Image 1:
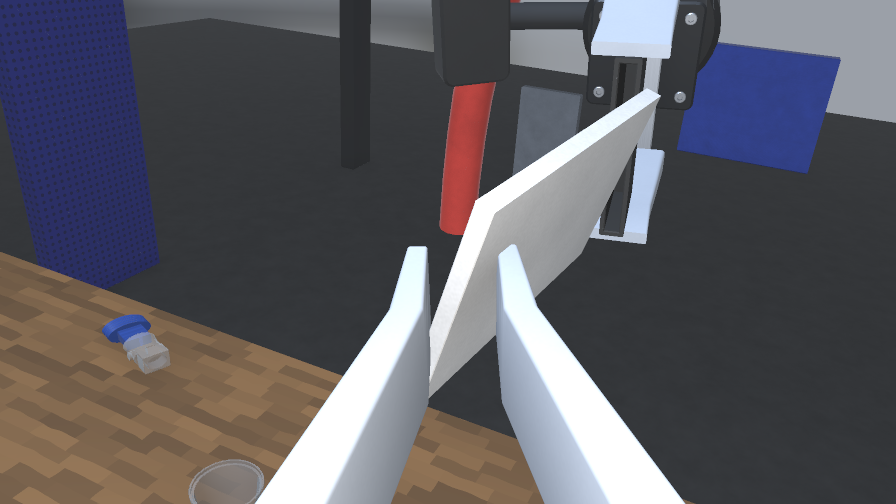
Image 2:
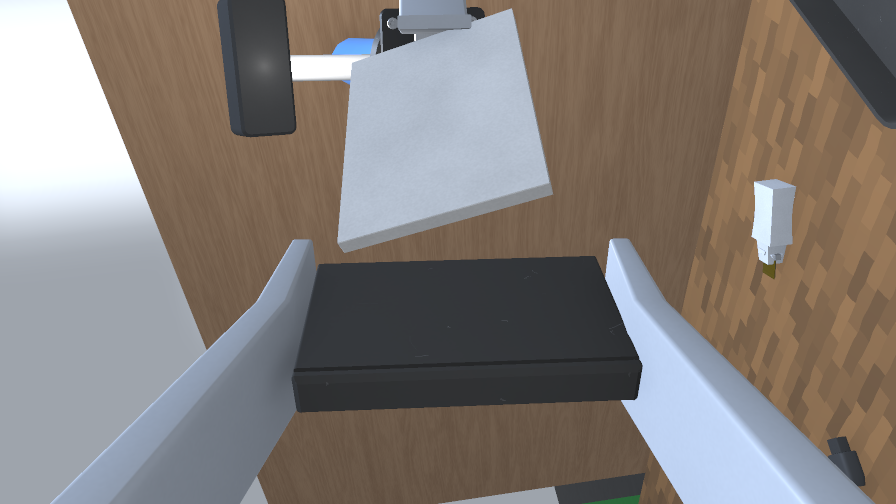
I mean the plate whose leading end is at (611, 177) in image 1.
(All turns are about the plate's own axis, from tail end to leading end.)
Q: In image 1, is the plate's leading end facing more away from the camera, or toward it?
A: Away
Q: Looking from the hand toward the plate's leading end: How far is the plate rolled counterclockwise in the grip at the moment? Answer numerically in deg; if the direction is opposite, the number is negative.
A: -19.9
